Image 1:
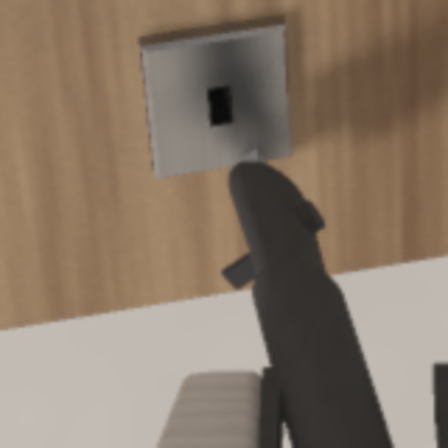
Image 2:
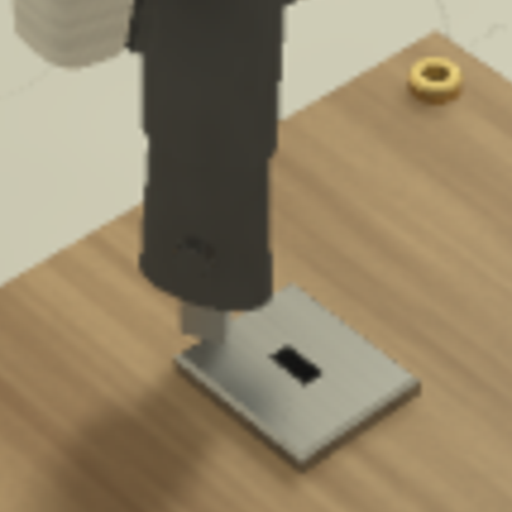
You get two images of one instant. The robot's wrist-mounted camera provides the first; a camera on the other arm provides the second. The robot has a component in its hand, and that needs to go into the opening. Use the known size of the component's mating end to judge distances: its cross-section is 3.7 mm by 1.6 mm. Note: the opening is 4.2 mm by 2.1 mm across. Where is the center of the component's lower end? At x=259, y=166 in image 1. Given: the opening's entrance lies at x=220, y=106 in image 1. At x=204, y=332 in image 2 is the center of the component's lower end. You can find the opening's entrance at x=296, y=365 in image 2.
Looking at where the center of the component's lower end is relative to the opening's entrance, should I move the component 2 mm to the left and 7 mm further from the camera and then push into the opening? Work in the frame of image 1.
Not yet. That move goes the wrong way. Swing the component's tail end 6 degrees further from the camera, pivoting on its tip. Roll it 31 degrees clockwise, as seen from its tail end. Shift the component 2 mm to the left and 7 mm nearer to the camera. Then push it straight in.
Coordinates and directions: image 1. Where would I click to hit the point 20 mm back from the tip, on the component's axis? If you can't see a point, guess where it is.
x=301, y=307
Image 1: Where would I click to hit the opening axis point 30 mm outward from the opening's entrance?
x=291, y=355
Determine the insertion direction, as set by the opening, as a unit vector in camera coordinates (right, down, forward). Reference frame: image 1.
[-0.17, -0.54, 0.82]
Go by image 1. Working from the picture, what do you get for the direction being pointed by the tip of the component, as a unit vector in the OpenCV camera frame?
[-0.15, -0.46, 0.87]
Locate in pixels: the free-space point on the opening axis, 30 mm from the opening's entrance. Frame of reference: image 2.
x=284, y=18
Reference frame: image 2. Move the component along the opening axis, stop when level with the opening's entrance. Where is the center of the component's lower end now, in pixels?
x=204, y=335
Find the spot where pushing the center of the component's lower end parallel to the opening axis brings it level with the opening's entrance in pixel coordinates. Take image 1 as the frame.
x=259, y=164
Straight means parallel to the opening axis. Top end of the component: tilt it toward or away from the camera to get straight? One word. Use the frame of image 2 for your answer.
away
